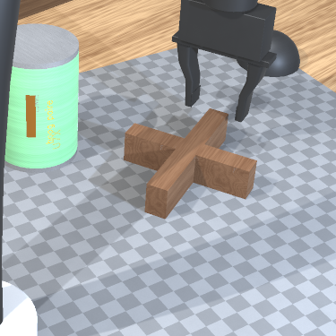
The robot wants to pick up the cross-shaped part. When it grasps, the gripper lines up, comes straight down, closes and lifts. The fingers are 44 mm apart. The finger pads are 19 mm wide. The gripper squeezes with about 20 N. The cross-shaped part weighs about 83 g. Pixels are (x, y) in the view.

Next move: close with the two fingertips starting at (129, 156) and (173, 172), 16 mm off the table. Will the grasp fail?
Yes.
